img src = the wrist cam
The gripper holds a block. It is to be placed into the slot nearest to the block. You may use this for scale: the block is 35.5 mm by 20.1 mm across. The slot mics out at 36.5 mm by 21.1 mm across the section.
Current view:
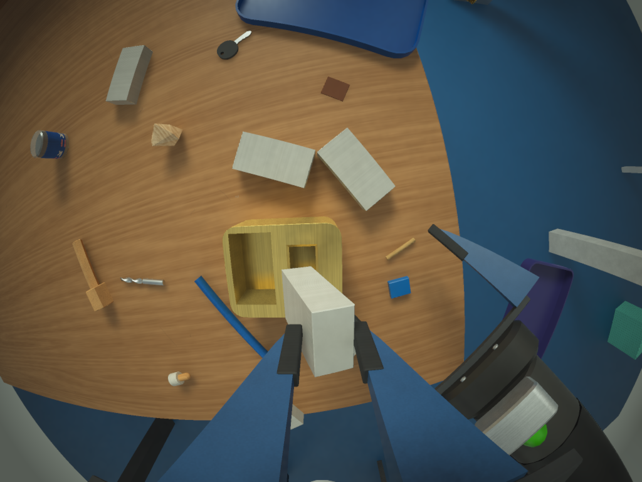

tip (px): (297, 292)
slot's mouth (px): (302, 269)
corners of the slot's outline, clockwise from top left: (288, 247), (315, 246), (316, 289), (291, 290)
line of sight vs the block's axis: 25 degrees
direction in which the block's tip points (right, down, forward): [-0.32, -0.16, 0.93]
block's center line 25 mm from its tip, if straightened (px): (295, 308)
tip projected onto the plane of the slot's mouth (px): (300, 275)

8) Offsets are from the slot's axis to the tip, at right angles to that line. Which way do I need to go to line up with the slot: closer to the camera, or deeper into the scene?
Closer to the camera.

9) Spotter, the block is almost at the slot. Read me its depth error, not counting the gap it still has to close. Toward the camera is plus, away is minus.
-6 mm

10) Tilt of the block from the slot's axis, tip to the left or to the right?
left

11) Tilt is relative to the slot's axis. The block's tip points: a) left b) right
a

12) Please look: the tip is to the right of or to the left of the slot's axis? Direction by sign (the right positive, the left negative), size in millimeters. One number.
-1

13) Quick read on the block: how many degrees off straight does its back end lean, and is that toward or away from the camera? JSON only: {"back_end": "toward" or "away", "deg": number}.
{"back_end": "toward", "deg": 4}

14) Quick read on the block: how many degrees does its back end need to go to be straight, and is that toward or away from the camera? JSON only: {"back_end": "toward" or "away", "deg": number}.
{"back_end": "away", "deg": 4}
